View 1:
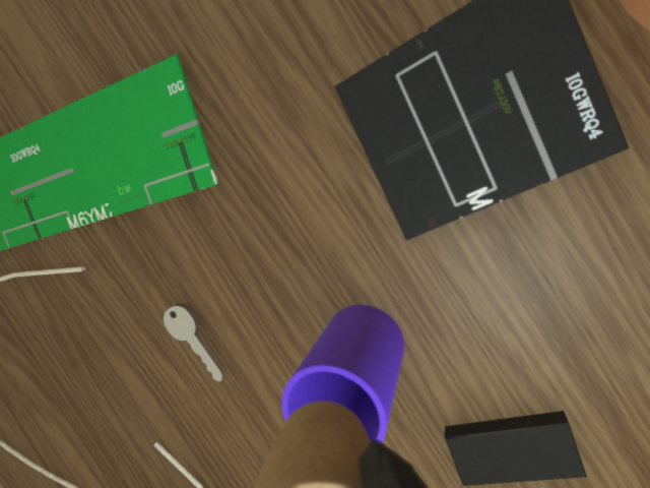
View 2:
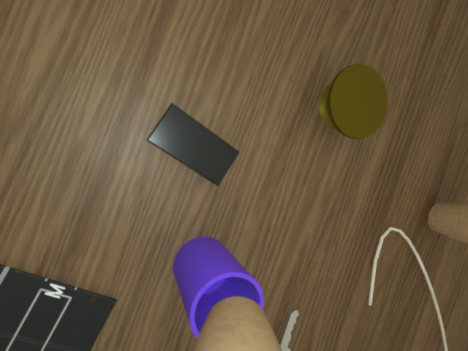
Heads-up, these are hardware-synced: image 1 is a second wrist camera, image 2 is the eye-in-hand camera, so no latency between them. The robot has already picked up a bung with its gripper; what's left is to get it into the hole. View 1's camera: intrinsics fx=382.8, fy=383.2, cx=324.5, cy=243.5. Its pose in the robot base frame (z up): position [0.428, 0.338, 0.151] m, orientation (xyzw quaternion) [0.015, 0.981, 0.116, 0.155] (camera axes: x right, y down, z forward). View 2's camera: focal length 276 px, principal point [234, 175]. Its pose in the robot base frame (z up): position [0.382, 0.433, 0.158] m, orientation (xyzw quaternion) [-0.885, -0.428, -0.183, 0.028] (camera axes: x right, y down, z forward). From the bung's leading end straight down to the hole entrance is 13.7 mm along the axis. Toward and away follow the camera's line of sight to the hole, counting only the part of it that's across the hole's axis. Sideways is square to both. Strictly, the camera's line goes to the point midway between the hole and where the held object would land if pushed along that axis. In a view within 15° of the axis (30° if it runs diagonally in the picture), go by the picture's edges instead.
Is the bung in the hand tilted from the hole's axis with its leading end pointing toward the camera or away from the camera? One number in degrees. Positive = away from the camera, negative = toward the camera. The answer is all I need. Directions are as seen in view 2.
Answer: 15

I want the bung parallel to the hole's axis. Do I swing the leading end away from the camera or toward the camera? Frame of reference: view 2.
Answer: toward

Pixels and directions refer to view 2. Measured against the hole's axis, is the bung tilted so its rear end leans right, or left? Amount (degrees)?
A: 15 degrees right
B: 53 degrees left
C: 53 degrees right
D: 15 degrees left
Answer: D

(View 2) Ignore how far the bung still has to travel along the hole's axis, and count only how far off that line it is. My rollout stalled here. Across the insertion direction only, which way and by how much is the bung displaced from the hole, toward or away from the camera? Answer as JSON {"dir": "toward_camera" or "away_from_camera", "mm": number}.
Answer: {"dir": "toward_camera", "mm": 1.4}

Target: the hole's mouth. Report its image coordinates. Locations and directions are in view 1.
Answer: [331, 415]

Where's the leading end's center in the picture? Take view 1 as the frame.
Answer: [323, 445]

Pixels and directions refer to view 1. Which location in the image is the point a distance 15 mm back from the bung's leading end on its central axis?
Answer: [322, 478]

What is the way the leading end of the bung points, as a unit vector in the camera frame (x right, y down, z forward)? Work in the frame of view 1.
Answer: [0.01, -0.01, 1.00]

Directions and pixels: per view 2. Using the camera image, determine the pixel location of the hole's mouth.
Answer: [228, 310]

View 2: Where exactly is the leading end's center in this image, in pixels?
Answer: [236, 328]

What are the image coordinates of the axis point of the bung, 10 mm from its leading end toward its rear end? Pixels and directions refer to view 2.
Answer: [236, 344]

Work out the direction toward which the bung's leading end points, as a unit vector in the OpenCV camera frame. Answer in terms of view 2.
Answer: [0.01, -0.01, 1.00]

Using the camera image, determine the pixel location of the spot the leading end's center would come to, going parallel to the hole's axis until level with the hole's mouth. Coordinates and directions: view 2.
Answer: [225, 308]

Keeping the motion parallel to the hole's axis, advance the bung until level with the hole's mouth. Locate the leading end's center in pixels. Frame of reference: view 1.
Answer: [336, 414]
